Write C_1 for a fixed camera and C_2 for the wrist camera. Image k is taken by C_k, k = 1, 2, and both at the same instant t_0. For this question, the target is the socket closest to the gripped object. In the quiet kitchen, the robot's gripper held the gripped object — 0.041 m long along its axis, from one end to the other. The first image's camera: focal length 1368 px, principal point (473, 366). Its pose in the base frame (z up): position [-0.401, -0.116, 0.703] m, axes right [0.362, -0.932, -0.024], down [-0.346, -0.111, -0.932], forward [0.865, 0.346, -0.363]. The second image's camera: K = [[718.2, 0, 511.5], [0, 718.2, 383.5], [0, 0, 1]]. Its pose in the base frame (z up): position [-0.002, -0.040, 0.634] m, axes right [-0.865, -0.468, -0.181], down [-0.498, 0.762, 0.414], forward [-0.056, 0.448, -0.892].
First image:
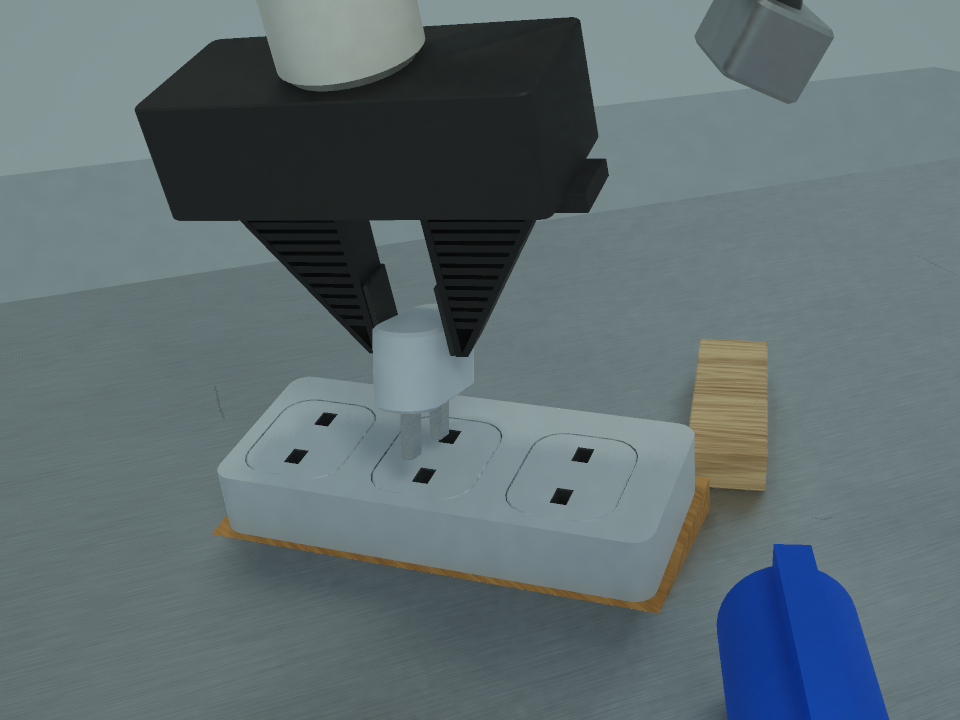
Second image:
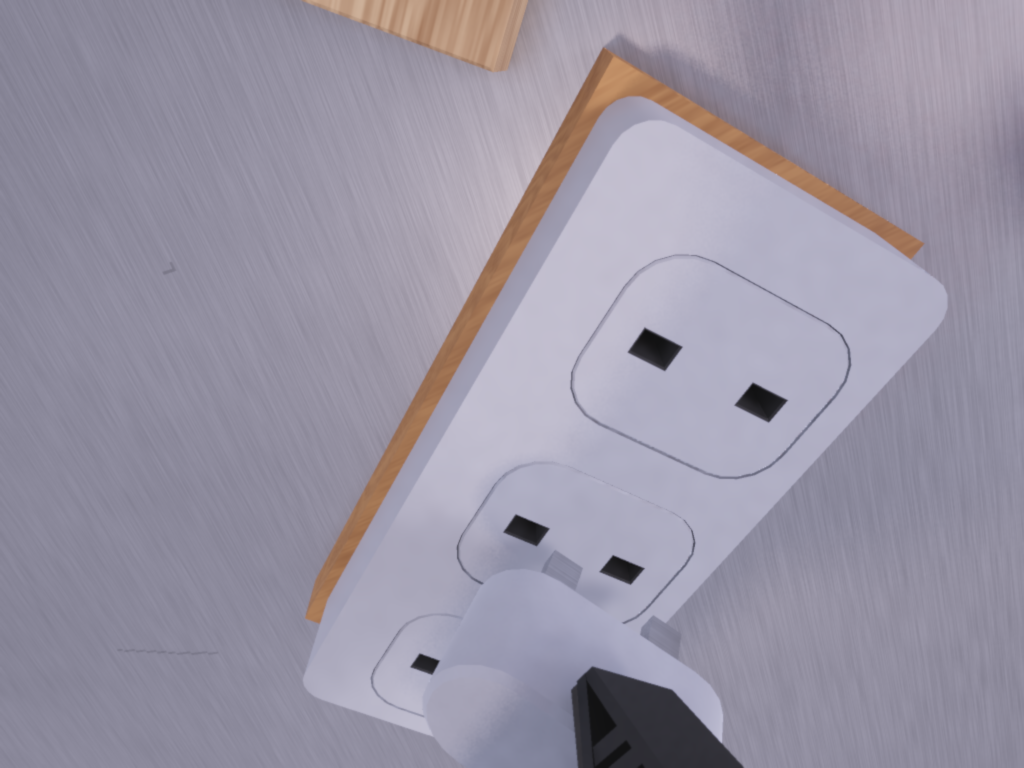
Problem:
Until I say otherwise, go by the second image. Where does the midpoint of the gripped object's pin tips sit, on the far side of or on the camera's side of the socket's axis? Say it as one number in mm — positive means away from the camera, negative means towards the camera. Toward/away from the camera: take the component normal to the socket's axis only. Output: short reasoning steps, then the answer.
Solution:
The second image: leading end at (612, 596), socket at (575, 550)
The first image: leading end at (425, 446), socket at (437, 455)
Let g be the gap along the axis, d the offset away from the second image's camera, and s the offset to the right in the second image
s ≈ 6.3 mm
In the second image it looks 9.0 mm out along the axis: 0.69 g + 0.73 d - 0.02 s = 9.0
In the first image it looks -3.2 mm across the axis (right is positive): -0.99 d + 0.17 s = -3.2
Solving: g = 8.7 mm, d = 4.3 mm
So: 4.3
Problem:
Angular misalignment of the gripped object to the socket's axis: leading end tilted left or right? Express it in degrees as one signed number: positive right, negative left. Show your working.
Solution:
Leading end at (612, 596)
30 mm back along its center line: (579, 718)
If it were straight, that would be at (633, 743)
The difference has a component of 51.2 px left
At about 6.5 px/mm, that's 51.2 / 6.5 = 7.9 mm
Its back end leans asin(7.9 / 30) = 15° that way, so its leading end points right
So: 15
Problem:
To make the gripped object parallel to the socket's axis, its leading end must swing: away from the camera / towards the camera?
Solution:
towards
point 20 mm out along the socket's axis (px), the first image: (430, 403)
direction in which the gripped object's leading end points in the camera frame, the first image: [0.00, 0.97, 0.25]
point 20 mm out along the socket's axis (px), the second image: (582, 630)
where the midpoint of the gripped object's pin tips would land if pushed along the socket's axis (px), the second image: (608, 563)
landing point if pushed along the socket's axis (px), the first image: (428, 469)
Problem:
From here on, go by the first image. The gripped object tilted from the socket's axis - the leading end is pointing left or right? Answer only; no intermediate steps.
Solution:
left
